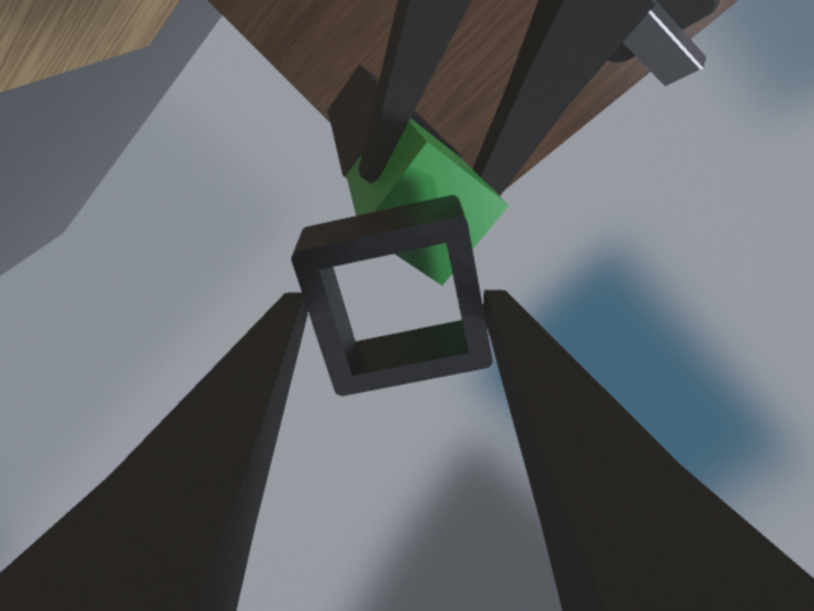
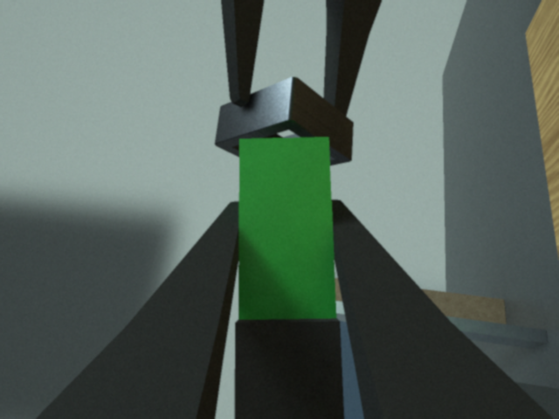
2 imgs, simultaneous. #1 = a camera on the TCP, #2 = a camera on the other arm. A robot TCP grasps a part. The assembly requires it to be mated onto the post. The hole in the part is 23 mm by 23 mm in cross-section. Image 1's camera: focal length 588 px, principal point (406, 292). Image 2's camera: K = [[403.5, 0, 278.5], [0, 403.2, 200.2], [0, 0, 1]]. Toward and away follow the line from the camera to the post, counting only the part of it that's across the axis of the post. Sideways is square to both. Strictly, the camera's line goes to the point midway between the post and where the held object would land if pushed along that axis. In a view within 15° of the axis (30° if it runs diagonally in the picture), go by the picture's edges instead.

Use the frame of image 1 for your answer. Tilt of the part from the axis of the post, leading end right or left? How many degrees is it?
Right, 7°
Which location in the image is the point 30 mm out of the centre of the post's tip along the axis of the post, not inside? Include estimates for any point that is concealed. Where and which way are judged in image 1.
(473, 279)
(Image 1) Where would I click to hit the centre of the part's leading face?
(396, 282)
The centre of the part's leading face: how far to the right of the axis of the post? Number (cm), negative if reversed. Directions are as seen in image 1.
-1.27
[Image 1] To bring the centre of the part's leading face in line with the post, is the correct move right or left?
Right
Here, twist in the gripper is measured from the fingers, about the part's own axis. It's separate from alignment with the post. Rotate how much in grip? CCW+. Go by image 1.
-12°
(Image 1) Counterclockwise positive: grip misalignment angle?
+12°
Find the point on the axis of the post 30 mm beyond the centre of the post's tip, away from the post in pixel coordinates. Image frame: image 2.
(282, 53)
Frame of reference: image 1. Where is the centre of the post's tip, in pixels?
(435, 218)
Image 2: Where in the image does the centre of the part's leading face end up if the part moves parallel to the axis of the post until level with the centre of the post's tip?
(283, 167)
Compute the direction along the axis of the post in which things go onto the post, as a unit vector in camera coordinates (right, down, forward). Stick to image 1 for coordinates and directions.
[-0.16, -0.44, 0.89]
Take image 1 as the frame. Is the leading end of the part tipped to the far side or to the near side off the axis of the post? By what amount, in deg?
Far side, 3°
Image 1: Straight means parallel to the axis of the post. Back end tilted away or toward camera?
toward
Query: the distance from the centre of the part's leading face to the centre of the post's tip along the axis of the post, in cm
0.47 cm
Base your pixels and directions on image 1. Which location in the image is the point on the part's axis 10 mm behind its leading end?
(396, 305)
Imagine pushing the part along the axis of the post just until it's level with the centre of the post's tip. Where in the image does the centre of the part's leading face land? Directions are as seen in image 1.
(393, 273)
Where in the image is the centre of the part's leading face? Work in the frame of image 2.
(283, 153)
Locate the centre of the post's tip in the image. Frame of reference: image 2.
(284, 152)
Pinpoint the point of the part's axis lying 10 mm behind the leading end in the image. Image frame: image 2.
(286, 124)
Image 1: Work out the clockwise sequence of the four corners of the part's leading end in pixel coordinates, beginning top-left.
(299, 227), (458, 192), (484, 332), (341, 361)
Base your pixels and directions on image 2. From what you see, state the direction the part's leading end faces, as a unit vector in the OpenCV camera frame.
[-0.09, 0.95, -0.28]
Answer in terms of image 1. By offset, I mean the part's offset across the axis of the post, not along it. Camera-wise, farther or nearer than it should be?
Farther
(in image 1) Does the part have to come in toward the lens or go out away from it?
in
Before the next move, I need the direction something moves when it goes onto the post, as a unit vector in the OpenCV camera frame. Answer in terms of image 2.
[0.01, 0.98, -0.21]
